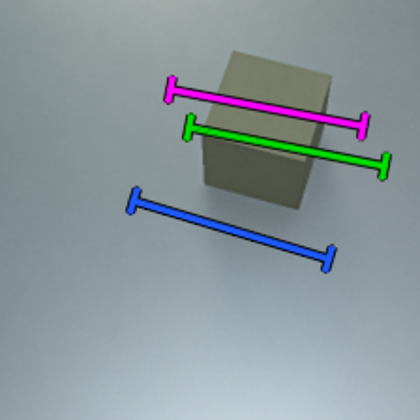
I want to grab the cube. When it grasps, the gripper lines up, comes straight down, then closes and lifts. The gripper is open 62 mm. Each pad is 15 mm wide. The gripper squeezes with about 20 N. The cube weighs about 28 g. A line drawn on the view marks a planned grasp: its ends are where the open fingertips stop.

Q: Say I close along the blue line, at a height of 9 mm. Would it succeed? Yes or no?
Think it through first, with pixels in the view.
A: Open fingertips: [133, 200] and [328, 259]
Way in: clear.
Between the pads: nothing. They close 9 mm to the side of it.
Answer: No
